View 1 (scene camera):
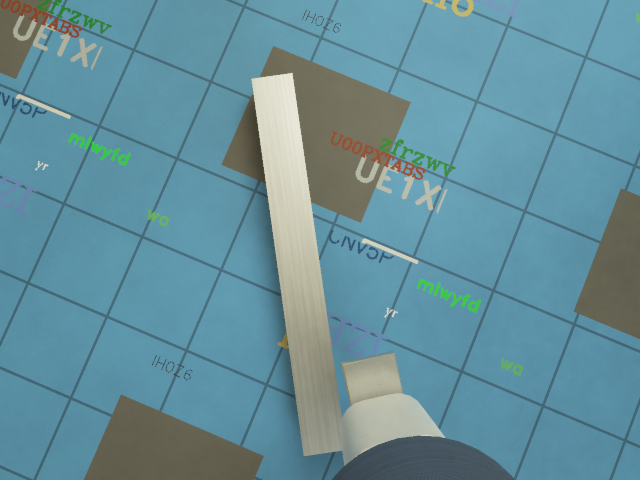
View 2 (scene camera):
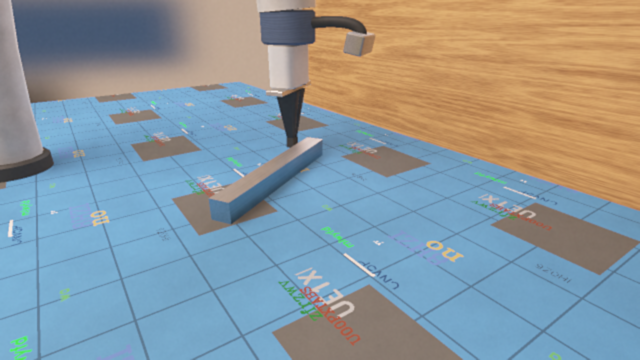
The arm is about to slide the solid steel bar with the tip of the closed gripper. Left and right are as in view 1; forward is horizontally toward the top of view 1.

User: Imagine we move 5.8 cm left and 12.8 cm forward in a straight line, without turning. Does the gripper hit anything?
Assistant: Yes.
